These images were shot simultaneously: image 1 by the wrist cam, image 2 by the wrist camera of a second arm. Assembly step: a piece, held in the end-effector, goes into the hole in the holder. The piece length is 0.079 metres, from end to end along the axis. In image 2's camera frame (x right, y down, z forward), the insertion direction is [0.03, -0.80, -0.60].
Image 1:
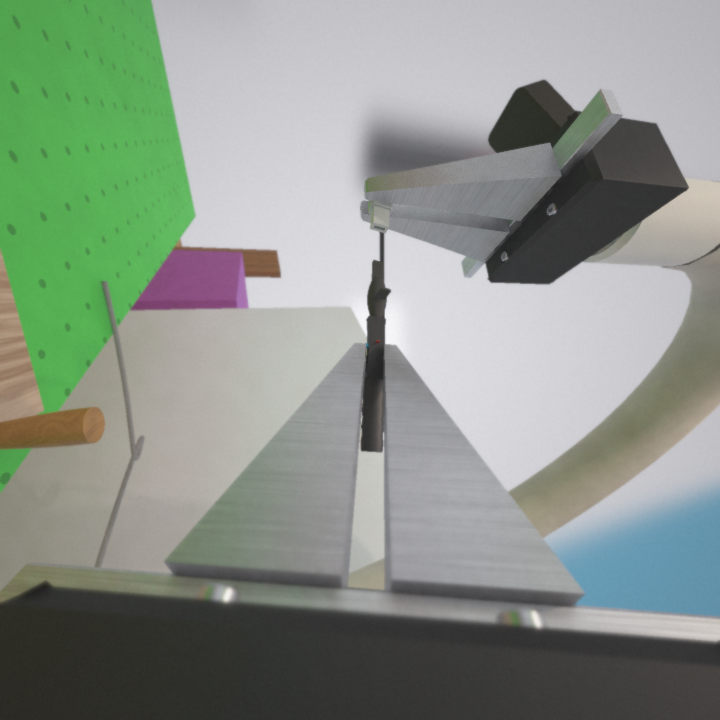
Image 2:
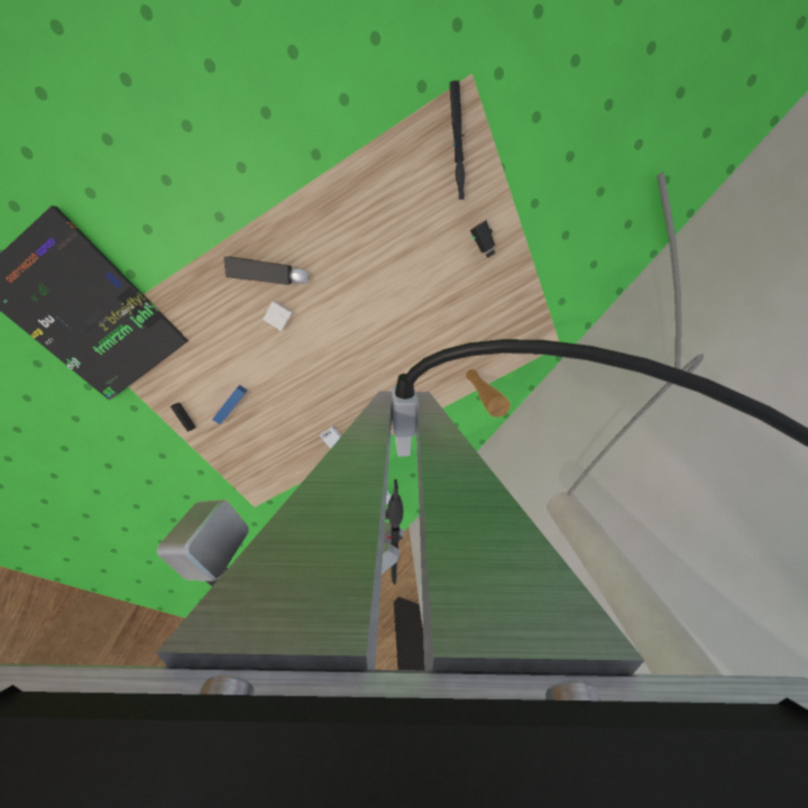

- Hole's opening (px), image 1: [379, 228]
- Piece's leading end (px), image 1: [378, 261]
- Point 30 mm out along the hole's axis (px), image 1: [377, 283]
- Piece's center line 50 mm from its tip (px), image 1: [374, 371]
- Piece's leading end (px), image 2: [396, 483]
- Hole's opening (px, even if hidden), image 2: [402, 447]
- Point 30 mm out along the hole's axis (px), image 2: [400, 499]
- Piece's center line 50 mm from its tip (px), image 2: [394, 549]
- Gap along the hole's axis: 20.6 mm
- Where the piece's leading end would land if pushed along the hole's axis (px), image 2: [396, 446]
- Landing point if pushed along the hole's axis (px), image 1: [379, 224]
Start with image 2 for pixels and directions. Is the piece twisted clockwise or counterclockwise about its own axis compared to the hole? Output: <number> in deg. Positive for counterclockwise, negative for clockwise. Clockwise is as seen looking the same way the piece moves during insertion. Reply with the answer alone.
0
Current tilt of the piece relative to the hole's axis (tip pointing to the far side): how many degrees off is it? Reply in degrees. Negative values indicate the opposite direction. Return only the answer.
0
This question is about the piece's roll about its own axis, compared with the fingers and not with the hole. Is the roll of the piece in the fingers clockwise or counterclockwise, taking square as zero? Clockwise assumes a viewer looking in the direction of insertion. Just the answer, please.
Clockwise
